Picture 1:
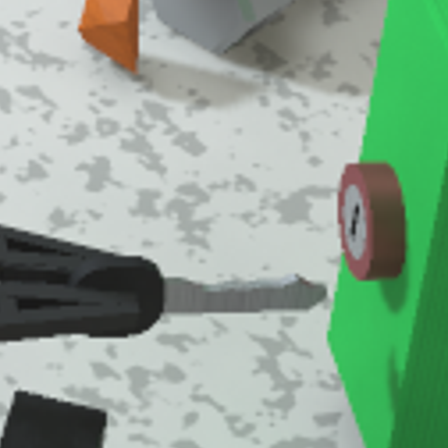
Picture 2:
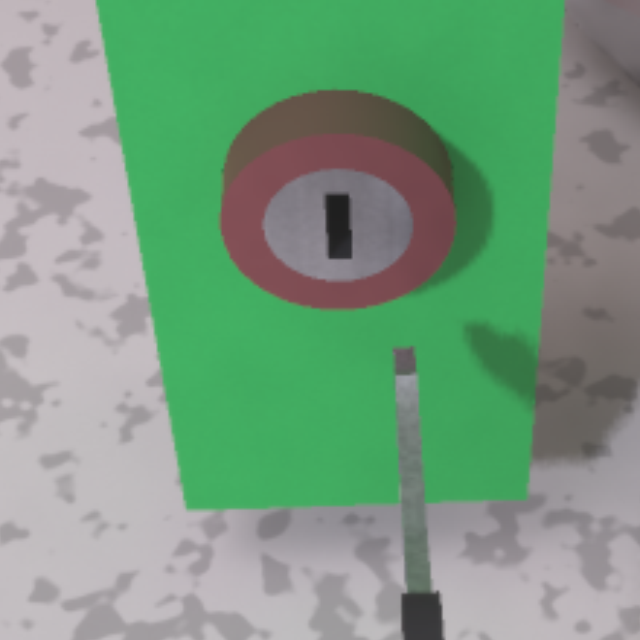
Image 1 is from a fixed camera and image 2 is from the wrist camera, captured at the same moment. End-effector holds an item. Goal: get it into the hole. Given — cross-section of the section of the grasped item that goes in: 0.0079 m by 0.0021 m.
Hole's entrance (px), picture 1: (354, 221)
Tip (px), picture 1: (325, 290)
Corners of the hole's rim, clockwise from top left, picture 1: (356, 200), (359, 209), (353, 242), (350, 233)
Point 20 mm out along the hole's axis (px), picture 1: (248, 224)
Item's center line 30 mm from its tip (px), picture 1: (167, 295)
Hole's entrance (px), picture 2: (338, 226)
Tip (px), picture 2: (404, 355)
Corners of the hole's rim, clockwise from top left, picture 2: (324, 193), (349, 192), (352, 258), (328, 259)
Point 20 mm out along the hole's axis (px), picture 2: (339, 384)
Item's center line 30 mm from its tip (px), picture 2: (419, 614)
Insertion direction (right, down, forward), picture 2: [-0.05, -0.72, 0.70]
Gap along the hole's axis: 5 mm
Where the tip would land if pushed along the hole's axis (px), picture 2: (402, 315)
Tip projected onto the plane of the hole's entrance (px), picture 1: (354, 290)
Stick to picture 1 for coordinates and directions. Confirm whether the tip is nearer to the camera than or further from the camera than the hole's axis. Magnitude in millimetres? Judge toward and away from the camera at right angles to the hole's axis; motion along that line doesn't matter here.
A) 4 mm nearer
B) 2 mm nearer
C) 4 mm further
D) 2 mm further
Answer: C
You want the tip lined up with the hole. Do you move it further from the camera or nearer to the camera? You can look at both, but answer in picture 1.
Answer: Nearer
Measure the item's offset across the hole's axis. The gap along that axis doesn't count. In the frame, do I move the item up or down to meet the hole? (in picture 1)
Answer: up
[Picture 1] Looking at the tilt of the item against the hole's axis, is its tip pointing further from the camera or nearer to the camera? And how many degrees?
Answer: Further, 1 deg
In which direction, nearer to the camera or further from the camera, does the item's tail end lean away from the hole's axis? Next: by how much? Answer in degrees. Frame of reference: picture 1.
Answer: Nearer, 1 deg
